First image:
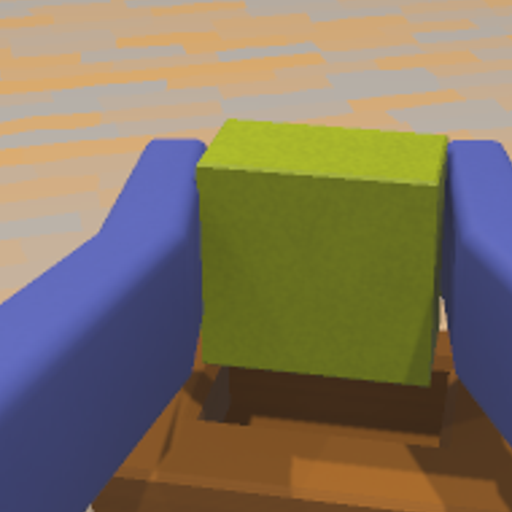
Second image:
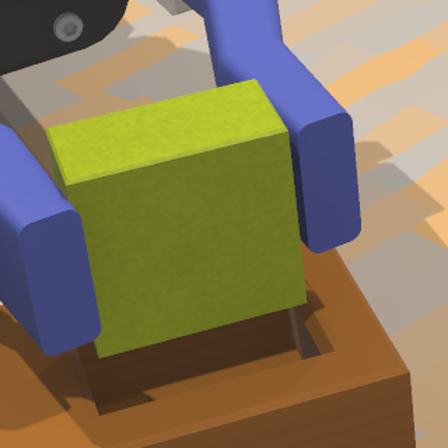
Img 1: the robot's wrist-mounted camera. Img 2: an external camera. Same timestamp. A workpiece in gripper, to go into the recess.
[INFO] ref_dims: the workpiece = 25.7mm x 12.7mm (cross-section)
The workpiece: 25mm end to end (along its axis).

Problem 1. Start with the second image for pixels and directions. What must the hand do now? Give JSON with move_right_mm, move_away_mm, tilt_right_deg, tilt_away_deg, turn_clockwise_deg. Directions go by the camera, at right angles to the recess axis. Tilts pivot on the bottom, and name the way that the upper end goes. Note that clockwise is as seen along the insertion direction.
{"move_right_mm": -0.3, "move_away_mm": -0.3, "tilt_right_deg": 0, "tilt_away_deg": 0, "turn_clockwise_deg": 0}
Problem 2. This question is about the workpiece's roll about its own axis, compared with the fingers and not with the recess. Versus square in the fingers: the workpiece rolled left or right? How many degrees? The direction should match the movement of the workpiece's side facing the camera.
Left, 10 degrees
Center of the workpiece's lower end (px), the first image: (324, 345)
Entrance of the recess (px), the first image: (327, 386)
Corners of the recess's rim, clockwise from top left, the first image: (228, 339), (450, 362), (438, 439), (195, 412)
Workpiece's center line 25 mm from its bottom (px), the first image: (325, 148)
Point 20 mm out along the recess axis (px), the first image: (328, 236)
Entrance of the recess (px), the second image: (195, 341)
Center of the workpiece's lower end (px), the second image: (191, 302)
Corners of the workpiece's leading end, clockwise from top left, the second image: (78, 299), (276, 247), (307, 305), (99, 360)
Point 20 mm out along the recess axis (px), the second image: (174, 207)
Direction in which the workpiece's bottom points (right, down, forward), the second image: [0.10, 0.85, 0.51]
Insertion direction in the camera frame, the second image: [0.11, 0.86, 0.50]
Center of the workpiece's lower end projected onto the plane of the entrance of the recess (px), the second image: (197, 339)
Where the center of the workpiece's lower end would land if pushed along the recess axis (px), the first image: (324, 387)
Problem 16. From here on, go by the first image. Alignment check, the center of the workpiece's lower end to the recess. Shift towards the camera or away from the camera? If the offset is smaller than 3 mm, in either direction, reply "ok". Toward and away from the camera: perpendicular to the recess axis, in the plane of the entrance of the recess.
ok
